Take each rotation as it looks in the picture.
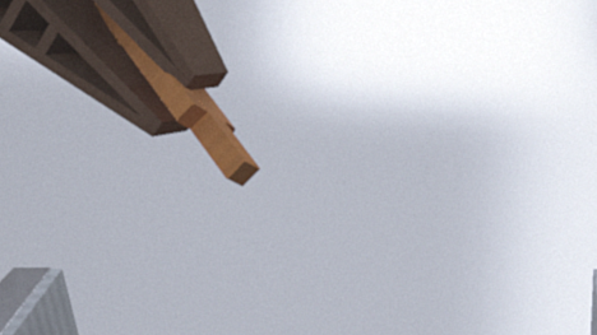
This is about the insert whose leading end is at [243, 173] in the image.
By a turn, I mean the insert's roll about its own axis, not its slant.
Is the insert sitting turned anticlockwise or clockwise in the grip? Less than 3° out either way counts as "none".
clockwise

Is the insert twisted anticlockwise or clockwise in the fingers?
clockwise
